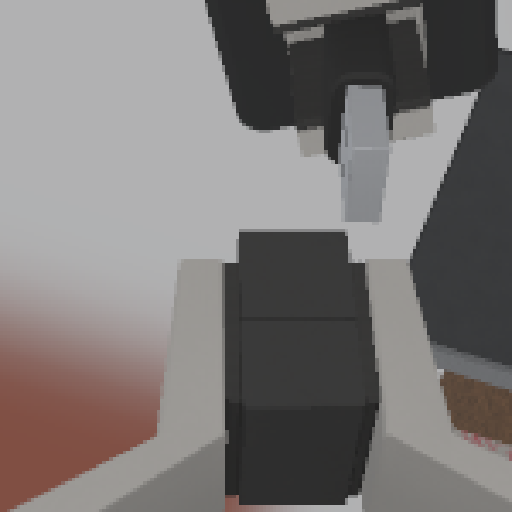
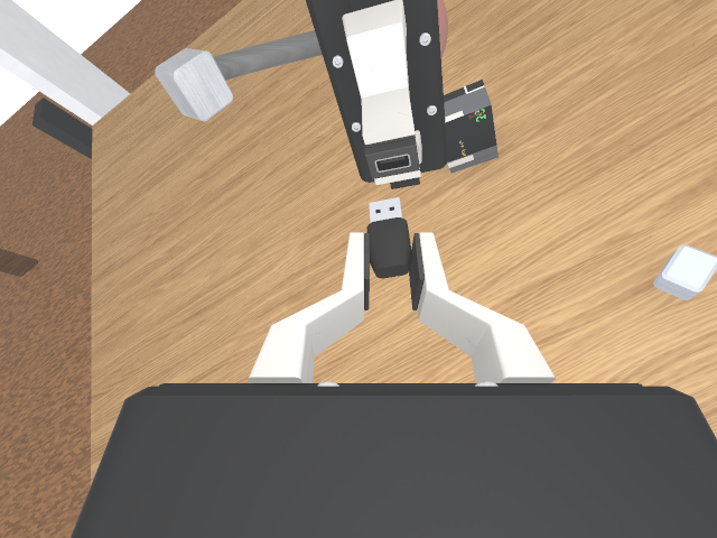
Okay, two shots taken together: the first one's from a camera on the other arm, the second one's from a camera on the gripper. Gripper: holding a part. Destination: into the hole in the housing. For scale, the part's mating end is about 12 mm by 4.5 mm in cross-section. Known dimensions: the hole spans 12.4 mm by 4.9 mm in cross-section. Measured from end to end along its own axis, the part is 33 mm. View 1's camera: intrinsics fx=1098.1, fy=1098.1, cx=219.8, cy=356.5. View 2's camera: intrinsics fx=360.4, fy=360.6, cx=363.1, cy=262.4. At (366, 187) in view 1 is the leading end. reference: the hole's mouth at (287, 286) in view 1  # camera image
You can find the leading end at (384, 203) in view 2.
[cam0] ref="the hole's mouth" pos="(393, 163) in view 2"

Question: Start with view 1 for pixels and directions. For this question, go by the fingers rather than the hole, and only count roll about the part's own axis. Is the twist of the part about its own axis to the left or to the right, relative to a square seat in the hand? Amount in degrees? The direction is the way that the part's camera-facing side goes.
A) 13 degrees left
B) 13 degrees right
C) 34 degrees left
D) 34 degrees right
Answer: B
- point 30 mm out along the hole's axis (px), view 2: (397, 219)
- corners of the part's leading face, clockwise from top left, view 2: (368, 202), (399, 196), (400, 204), (371, 210)
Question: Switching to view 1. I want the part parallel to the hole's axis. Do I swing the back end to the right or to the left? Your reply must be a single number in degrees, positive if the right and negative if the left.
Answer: -1
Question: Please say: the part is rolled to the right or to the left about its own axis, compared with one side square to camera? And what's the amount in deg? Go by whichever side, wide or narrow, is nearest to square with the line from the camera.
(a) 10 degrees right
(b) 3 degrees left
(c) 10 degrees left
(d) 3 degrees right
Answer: a
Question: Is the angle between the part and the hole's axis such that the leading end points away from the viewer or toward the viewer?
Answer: toward
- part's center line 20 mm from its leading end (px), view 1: (356, 84)
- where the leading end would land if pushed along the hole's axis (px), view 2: (383, 185)
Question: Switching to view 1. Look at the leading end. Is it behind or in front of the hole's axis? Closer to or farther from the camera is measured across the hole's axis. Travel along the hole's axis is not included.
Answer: in front
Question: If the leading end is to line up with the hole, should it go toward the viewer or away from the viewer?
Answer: away
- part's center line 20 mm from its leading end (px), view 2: (388, 242)
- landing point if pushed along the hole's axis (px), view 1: (375, 254)
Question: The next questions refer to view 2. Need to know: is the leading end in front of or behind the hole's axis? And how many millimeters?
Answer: 10.4 mm behind
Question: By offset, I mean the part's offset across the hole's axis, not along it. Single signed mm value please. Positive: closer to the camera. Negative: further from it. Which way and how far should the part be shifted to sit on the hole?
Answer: 10.4
